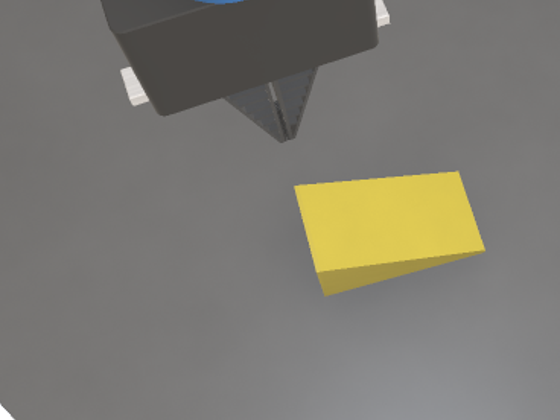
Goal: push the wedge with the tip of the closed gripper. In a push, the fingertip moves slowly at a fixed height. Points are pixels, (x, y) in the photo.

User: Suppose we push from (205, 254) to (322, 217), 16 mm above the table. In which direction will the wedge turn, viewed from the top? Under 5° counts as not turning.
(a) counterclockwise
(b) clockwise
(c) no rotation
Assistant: b
